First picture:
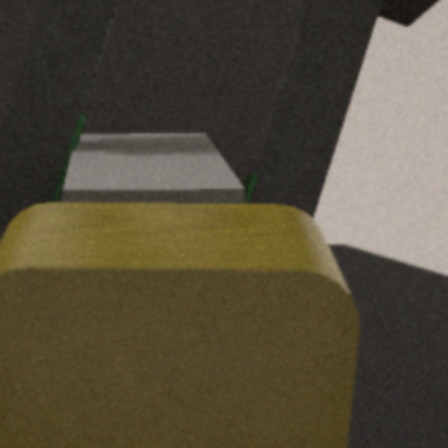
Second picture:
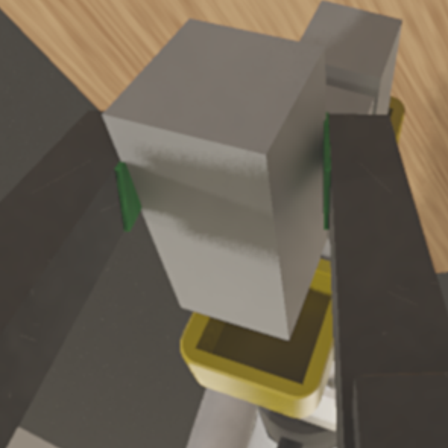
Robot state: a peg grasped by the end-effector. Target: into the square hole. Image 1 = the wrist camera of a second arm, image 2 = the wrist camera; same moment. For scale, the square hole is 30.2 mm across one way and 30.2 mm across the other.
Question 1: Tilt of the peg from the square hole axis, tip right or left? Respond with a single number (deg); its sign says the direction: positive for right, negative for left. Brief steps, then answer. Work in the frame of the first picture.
Tip at (153, 277)
50 mm back along its center line: (142, 210)
If it were straight, that would be at (156, 187)
The difference has a component of 13.7 px left
At about 5.06 px/mm, that's 13.7 / 5.06 = 2.7 mm
Its back end leans asin(2.7 / 50) = 3° that way, so its tip points right
=> +3

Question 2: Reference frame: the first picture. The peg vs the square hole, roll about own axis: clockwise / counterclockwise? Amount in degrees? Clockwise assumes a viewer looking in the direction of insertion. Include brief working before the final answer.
Across its tip, its midline runs from (65, 278) to (241, 276)
Matched to the square hole, that would run from (65, 278) to (241, 276)
So it's rolled about 0°
=> 0 deg

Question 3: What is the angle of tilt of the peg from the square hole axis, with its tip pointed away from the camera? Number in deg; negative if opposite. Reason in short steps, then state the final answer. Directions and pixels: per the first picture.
Tip at (153, 277)
50 mm back along its center line: (142, 210)
If it were straight, that would be at (156, 187)
The difference has a component of 22.3 px away from the camera
At about 4.94 px/mm, that's 22.3 / 4.94 = 4.5 mm
Its back end leans asin(4.5 / 50) = 5° that way, so its tip points toward the camera
=> -5

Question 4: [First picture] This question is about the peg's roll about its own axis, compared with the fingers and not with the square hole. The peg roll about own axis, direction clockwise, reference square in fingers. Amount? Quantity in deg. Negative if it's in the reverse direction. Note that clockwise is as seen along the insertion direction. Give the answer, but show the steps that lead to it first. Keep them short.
Across its tip, its midline runs from (65, 278) to (241, 276)
Square in the fingers, that would run from (69, 250) to (235, 304)
So it's rolled about 19° clockwise
=> +19

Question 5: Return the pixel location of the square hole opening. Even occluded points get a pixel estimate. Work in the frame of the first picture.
(163, 345)

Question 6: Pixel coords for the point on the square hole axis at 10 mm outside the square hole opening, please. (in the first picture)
(164, 315)

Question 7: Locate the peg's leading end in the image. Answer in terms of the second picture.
(257, 272)

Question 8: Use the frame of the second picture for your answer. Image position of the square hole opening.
(270, 310)

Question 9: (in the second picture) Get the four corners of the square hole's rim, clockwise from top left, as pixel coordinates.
(242, 246), (338, 276), (302, 385), (194, 348)

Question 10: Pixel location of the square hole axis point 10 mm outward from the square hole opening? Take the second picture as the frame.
(268, 297)

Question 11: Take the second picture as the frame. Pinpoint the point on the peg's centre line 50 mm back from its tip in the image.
(232, 130)

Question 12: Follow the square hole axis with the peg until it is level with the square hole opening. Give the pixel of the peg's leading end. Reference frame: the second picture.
(264, 308)

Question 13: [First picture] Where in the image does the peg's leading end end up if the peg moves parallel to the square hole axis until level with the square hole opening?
(150, 345)

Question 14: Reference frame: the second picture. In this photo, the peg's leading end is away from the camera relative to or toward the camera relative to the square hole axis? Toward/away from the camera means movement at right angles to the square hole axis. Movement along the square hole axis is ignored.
Away

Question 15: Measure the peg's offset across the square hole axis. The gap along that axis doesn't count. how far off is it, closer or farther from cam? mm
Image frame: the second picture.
farther, 1.0 mm
